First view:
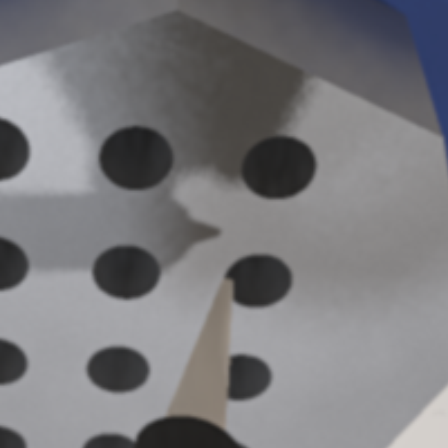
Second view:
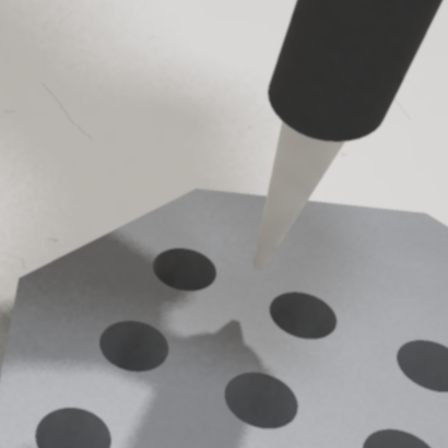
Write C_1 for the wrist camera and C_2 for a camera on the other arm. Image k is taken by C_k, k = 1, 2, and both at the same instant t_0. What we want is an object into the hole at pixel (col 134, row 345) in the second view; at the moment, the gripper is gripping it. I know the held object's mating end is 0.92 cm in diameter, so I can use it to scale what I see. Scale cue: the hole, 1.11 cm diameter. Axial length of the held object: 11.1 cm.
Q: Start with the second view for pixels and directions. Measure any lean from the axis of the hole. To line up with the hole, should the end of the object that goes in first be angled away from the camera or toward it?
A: toward
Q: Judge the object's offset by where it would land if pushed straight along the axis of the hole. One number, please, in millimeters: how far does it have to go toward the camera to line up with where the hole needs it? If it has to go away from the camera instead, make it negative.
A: +12 mm
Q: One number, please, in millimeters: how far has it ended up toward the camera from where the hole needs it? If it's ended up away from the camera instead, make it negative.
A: -12 mm
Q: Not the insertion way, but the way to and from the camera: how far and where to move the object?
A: 12 mm closer to the camera
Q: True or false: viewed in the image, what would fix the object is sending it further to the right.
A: False
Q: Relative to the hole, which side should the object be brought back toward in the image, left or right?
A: Left
